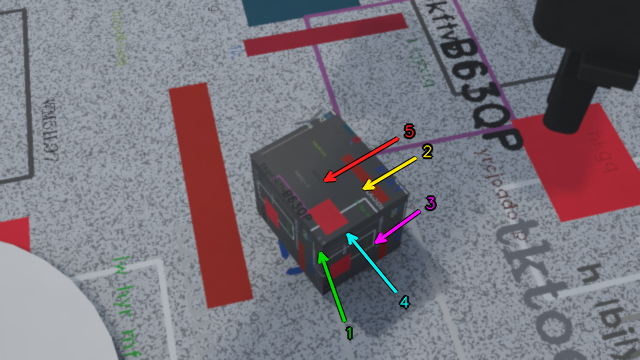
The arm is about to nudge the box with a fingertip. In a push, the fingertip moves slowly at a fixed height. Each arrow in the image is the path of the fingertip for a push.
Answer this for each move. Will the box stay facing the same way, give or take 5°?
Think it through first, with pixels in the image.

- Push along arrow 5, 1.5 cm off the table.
Center of mass: (327, 202)
Path: (397, 138) to (325, 180)
Looking along the push, its line passes 2.1 cm right of the center of mass.
Pushing on the right turns it counterclockwise.
Answer: No
